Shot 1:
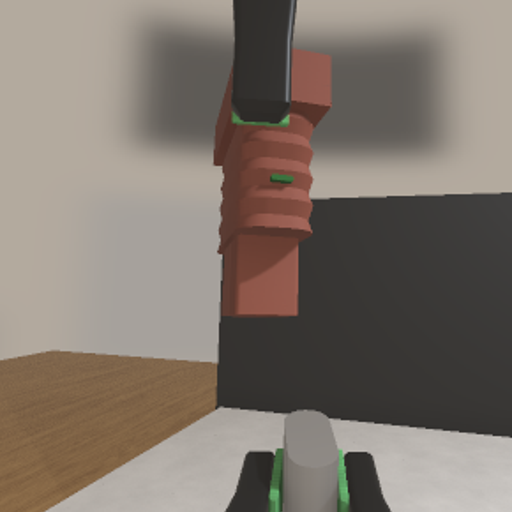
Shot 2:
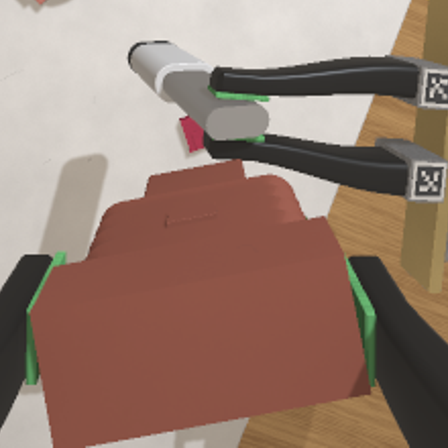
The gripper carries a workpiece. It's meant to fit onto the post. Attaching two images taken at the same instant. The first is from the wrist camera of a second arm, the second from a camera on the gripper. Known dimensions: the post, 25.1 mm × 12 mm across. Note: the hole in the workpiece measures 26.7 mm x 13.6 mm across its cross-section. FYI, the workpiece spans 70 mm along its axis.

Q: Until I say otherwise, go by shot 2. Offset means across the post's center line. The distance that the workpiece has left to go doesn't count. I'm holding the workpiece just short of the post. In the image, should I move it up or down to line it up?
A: up
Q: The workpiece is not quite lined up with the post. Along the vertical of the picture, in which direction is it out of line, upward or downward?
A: Downward
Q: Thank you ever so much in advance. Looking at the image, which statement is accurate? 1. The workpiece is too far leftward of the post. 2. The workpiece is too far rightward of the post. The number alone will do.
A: 1
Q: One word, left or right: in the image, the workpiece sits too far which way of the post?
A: left
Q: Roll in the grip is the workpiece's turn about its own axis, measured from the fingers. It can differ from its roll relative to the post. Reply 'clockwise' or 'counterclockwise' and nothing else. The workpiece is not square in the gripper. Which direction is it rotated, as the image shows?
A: counterclockwise
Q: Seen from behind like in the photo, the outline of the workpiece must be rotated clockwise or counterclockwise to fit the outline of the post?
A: clockwise
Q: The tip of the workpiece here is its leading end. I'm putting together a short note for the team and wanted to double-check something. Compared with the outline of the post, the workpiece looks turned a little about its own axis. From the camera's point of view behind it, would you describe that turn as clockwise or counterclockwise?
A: Counterclockwise
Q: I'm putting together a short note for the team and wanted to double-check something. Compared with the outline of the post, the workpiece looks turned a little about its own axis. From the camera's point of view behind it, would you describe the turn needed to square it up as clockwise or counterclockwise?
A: Clockwise
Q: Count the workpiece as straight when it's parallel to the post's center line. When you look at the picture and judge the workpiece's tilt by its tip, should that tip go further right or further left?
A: The tip should go further left.
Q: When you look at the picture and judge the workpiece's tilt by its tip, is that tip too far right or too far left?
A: The tip is too far right.
